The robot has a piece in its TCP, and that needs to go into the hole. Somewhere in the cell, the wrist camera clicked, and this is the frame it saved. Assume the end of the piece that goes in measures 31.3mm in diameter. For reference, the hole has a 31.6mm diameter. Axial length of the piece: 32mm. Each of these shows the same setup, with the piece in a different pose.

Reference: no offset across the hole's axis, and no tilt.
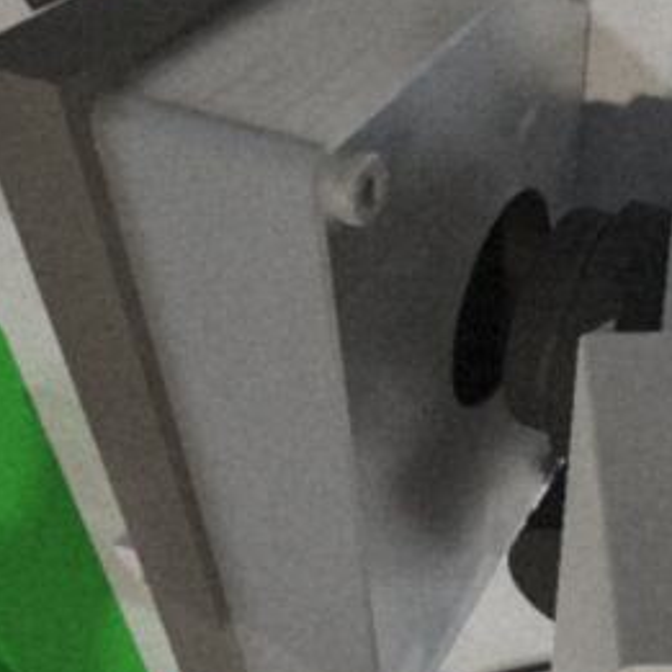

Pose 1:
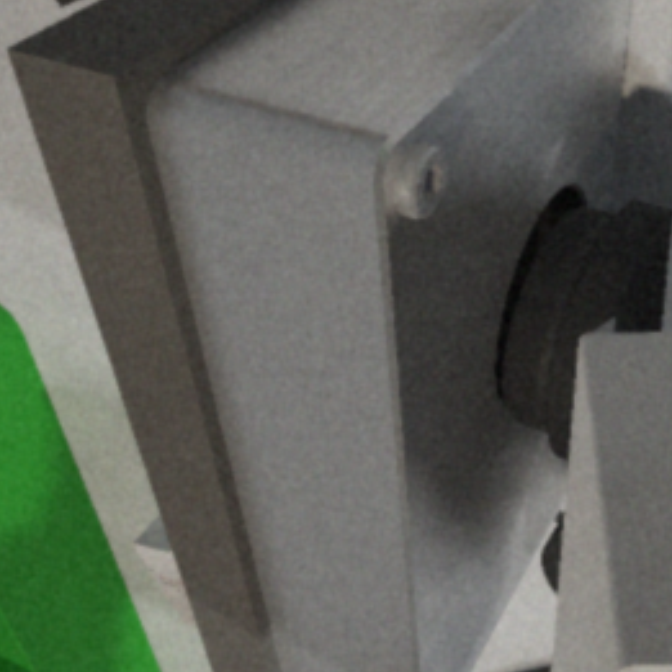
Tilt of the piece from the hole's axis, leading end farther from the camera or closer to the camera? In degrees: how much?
0 degrees
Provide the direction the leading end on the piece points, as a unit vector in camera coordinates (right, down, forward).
[-0.90, -0.29, 0.33]

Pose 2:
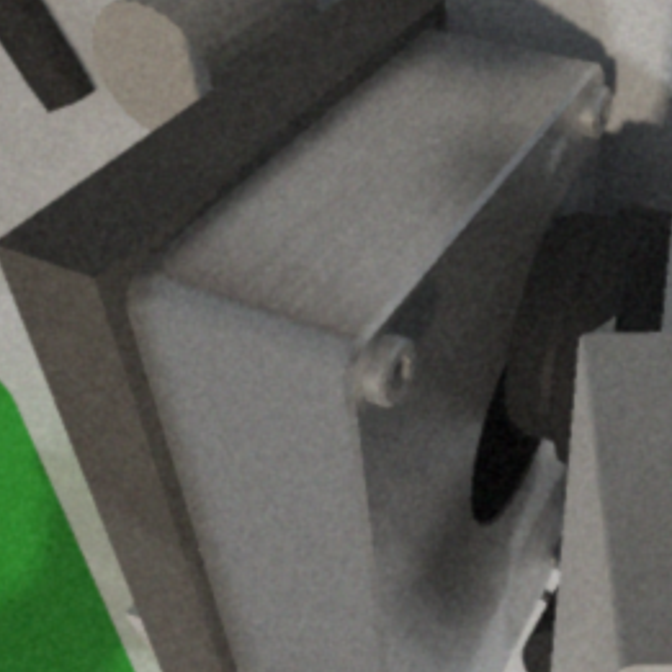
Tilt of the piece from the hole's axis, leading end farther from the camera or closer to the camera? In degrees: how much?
Closer, 1 degree
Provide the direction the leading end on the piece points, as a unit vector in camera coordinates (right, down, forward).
[-0.92, -0.25, 0.31]

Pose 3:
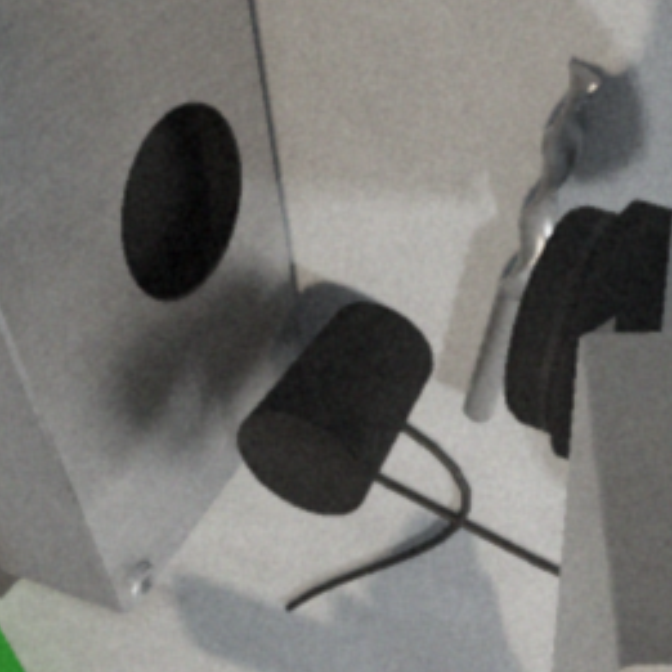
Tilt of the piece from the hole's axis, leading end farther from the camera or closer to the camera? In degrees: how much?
Farther, 2 degrees
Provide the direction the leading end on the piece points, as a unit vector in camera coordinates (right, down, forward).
[-0.91, -0.30, 0.30]

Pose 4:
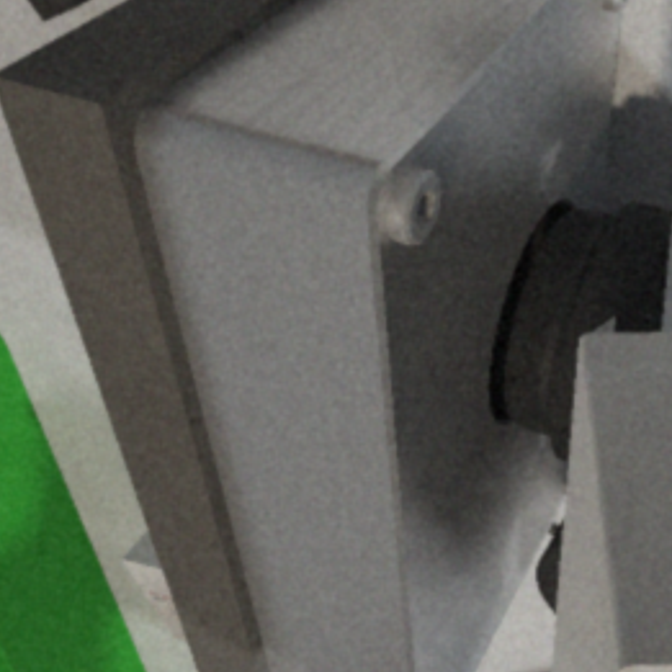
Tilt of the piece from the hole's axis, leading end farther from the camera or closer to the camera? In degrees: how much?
0 degrees
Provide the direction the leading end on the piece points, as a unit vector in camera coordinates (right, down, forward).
[-0.91, -0.27, 0.31]
